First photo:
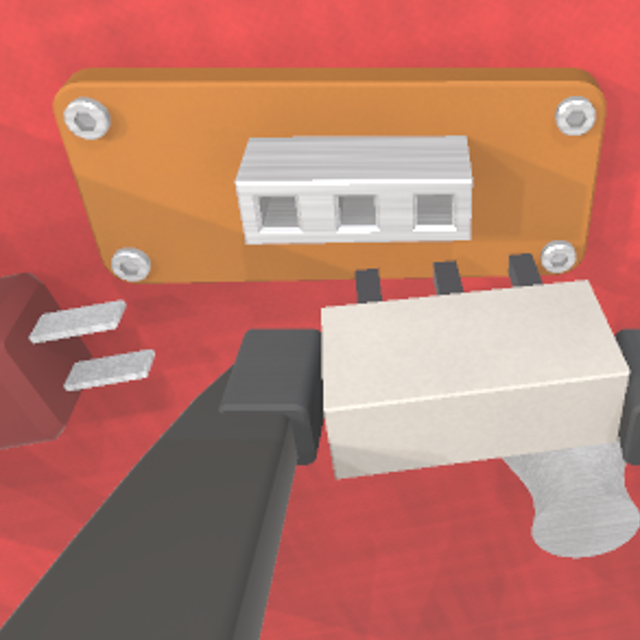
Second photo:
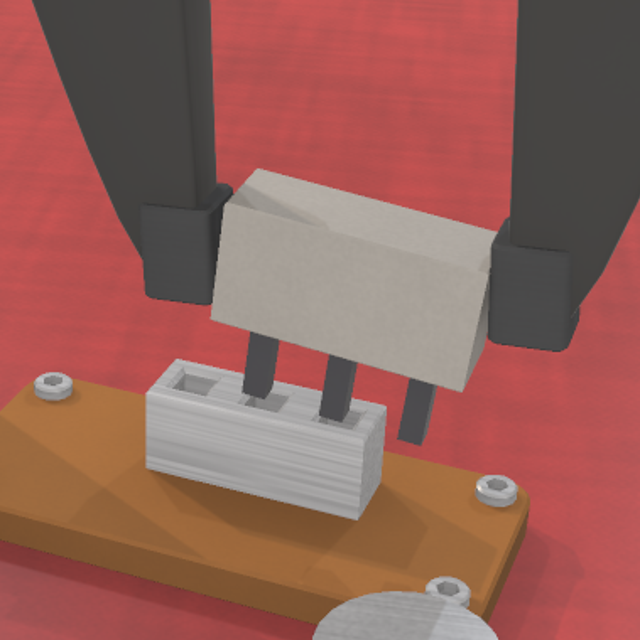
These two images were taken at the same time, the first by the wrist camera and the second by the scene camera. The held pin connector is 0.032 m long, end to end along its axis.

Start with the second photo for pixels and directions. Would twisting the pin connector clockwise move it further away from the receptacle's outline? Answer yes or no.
No
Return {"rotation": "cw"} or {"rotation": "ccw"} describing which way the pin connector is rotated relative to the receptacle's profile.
{"rotation": "ccw"}
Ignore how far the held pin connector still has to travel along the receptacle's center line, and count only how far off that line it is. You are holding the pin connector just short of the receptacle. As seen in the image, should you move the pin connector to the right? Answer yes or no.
No
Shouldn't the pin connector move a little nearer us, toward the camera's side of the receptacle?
No
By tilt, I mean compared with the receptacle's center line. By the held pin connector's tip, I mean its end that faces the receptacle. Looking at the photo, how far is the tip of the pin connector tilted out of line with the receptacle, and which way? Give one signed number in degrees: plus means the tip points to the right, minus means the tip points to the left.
-5°
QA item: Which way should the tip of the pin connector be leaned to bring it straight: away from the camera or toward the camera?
The tip should be leaned 2° toward the camera.
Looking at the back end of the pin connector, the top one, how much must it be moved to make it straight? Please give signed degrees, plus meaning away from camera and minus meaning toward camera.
+2°
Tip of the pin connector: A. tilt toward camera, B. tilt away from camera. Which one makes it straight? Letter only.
A
